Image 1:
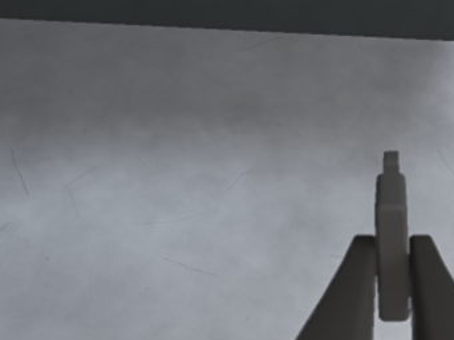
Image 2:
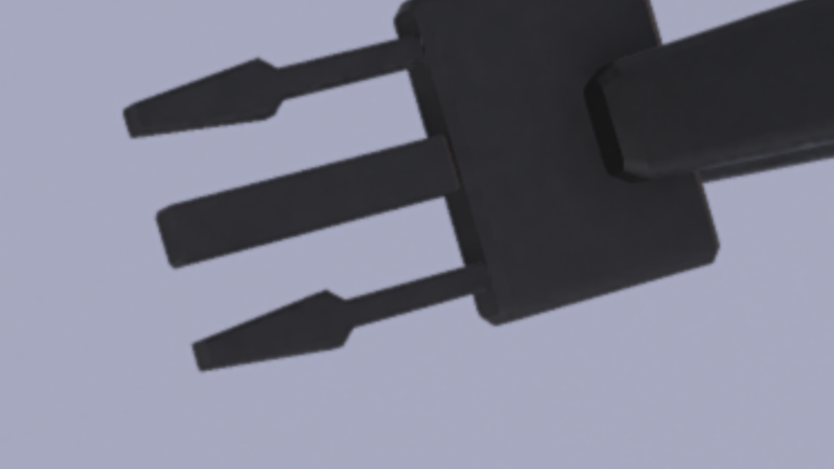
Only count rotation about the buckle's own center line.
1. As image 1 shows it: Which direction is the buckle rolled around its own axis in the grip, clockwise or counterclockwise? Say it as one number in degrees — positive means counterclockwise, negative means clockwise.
2
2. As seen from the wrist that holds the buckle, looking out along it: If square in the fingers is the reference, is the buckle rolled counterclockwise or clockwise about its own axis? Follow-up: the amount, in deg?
counterclockwise, 2°
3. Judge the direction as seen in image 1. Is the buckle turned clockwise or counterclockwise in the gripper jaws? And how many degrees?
counterclockwise, 2°
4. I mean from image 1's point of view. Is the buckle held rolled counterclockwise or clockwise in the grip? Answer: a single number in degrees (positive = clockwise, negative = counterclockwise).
-2
